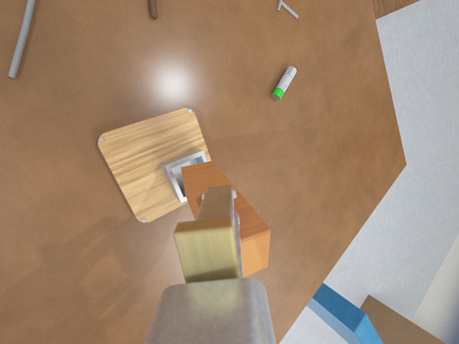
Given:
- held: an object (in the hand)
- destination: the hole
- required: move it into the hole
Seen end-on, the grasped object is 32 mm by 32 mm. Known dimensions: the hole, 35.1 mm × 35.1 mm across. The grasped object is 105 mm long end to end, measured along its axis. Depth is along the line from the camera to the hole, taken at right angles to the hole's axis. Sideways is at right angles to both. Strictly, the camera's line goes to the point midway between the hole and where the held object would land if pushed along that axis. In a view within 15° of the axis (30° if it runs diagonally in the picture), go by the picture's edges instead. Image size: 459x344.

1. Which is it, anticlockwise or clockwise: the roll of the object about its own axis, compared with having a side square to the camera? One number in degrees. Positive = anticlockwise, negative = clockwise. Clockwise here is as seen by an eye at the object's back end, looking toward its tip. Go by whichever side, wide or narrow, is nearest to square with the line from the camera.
-20
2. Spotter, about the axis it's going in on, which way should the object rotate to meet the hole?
Counterclockwise
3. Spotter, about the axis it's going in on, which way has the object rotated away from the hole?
Clockwise
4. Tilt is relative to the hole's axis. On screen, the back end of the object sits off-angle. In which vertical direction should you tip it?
Up
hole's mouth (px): (192, 176)
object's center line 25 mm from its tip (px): (206, 190)
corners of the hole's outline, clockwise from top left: (171, 168), (201, 155), (211, 183), (183, 197)
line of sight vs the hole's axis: 22°
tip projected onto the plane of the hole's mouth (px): (192, 174)
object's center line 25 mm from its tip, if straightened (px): (208, 182)
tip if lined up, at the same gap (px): (199, 180)
